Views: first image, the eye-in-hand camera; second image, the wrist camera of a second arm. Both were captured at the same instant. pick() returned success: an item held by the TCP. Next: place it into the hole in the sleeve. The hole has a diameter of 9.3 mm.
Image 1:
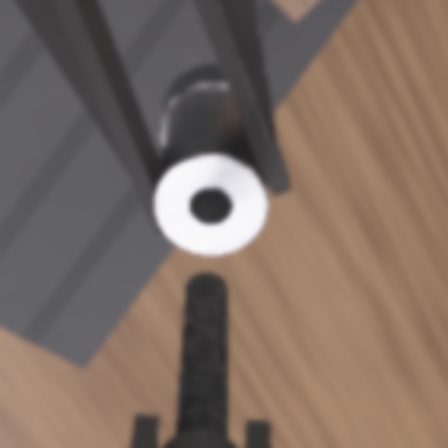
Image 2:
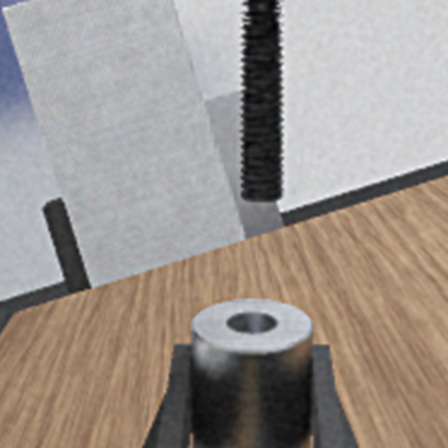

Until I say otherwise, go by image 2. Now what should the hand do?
Move the item 1.6 mm left and 3.6 mm towards the camera. Then push it straight in.
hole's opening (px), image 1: [210, 206]
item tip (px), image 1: [206, 289]
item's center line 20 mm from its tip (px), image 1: [203, 361]
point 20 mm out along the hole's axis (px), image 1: [207, 264]
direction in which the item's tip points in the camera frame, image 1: [0.02, -0.38, 0.93]
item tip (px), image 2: [262, 197]
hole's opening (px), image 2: [252, 322]
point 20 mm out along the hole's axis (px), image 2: [252, 213]
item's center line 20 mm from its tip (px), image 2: [262, 86]
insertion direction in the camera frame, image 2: [-0.01, 0.99, 0.10]
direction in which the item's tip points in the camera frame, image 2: [0.00, 1.00, 0.10]
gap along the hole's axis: 21.9 mm
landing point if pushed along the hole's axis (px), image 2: [261, 314]
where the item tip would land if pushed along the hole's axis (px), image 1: [209, 224]
